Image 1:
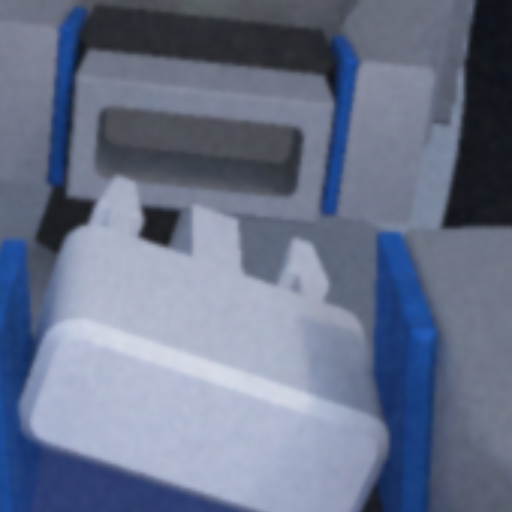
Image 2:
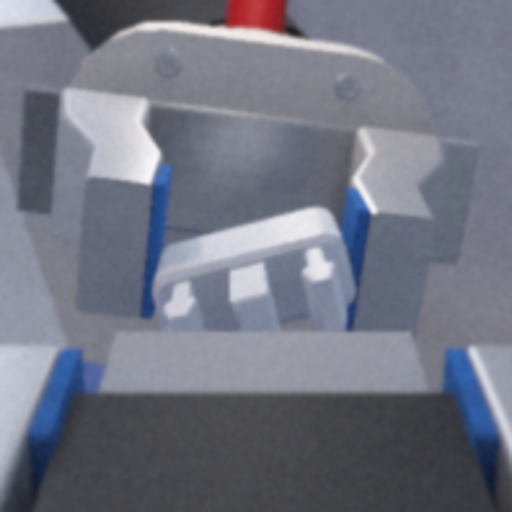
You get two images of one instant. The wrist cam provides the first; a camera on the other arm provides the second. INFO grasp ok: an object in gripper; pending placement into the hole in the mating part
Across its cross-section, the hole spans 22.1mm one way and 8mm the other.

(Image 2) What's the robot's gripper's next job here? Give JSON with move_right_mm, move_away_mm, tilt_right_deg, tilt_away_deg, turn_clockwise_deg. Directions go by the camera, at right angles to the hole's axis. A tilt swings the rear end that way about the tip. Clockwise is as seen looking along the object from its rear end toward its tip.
{"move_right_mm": 0.8, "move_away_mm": -2.6, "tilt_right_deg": 1, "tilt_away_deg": -5, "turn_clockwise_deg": -14}
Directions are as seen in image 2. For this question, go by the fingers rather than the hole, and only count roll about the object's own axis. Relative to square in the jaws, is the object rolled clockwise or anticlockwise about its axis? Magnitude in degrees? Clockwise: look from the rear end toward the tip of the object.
clockwise, 22°
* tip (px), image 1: (201, 245)
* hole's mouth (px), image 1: (198, 152)
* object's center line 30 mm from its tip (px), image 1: (203, 394)
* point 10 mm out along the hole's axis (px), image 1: (197, 174)
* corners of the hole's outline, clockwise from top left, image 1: (99, 104), (305, 127), (295, 199), (93, 177)
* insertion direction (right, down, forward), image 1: [0.02, -0.34, 0.94]
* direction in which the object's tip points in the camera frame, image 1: [0.01, -0.42, 0.91]
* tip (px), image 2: (256, 327)
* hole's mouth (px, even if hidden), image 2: (263, 395)
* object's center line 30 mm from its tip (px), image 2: (252, 270)
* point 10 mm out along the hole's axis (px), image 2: (263, 358)
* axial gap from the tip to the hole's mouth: 26.4 mm
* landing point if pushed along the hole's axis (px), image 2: (255, 419)
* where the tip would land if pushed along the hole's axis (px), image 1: (203, 176)
